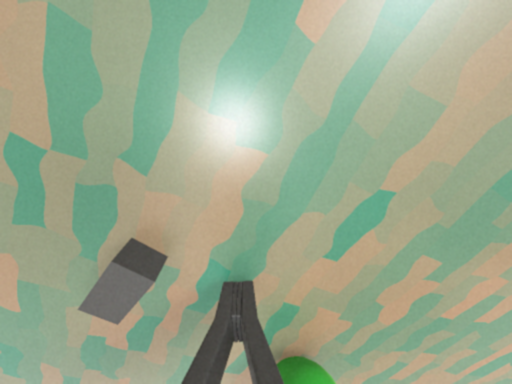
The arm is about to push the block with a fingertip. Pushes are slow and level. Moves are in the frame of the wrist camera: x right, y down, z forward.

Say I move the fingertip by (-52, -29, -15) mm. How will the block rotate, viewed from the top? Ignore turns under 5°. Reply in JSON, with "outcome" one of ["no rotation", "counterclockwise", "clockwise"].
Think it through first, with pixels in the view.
The push goes from (239, 294) to (143, 256).
In the view, it goes mostly left.
The center of mass is at (124, 282). Projected to the push's height, it's at (128, 276).
The push's line passes above the center of mass.
Pushing left, above the center of mass, turns it counterclockwise.
Answer: {"outcome": "counterclockwise"}
